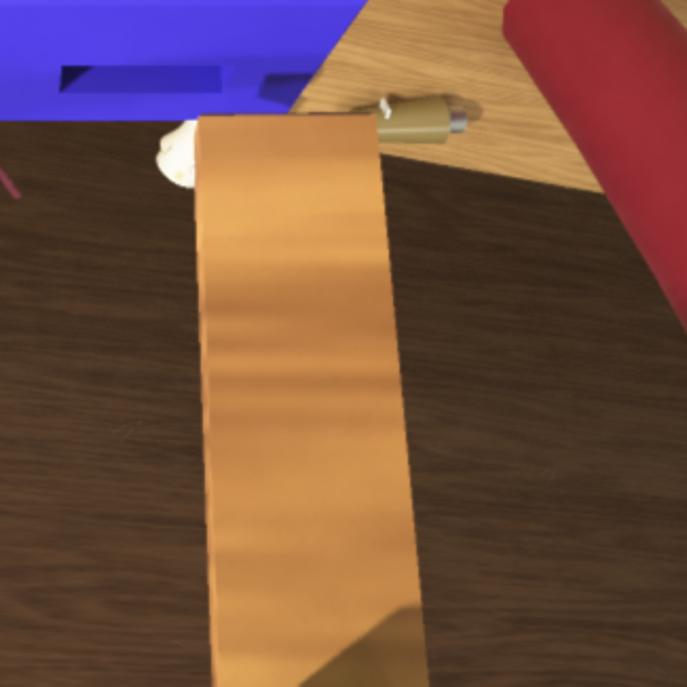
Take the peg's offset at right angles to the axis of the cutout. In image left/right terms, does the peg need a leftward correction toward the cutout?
Yes
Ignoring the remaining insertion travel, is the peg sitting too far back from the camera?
No.
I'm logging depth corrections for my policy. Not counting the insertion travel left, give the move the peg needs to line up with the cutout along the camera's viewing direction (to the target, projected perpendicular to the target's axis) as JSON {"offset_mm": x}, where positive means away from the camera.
{"offset_mm": 2.2}
